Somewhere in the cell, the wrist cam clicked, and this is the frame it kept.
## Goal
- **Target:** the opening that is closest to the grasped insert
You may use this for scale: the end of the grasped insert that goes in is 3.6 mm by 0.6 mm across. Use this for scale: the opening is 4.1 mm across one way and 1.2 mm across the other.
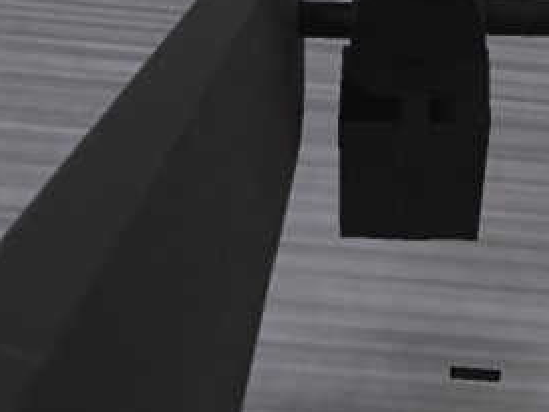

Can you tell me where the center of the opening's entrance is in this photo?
[475, 374]

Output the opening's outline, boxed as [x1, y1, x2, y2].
[450, 365, 500, 382]

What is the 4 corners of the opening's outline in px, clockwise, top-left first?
[451, 365], [500, 369], [500, 382], [450, 378]

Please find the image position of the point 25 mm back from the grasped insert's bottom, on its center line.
[417, 37]

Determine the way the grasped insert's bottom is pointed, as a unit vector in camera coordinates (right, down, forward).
[-0.08, 0.66, 0.75]

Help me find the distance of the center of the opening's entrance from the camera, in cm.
12.7 cm

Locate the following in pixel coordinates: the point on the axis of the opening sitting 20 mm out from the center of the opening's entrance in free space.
[500, 234]

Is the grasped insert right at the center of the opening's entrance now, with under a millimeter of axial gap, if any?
No

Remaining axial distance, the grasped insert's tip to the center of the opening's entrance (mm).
10.2 mm

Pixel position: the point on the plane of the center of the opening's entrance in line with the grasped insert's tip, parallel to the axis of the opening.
[400, 306]

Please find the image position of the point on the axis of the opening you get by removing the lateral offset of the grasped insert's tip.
[487, 307]

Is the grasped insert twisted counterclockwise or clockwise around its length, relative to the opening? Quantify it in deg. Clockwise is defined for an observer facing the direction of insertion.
Counterclockwise, 3 deg

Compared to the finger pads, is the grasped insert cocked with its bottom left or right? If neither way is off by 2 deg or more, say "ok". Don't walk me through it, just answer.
Left

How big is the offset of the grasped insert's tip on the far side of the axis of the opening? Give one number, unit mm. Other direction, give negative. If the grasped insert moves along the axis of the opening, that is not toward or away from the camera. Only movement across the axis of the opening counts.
+5.4

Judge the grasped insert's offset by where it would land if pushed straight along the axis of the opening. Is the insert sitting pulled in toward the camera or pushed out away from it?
Pushed out away from the camera, 5.4 mm.

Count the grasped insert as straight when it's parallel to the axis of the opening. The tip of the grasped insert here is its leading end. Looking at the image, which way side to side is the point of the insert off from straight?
Right

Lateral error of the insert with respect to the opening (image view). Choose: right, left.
Left

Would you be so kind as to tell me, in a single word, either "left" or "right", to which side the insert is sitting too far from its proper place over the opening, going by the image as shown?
left

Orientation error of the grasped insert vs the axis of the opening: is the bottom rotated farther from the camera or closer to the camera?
Farther

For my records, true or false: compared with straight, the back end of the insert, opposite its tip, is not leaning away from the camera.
True
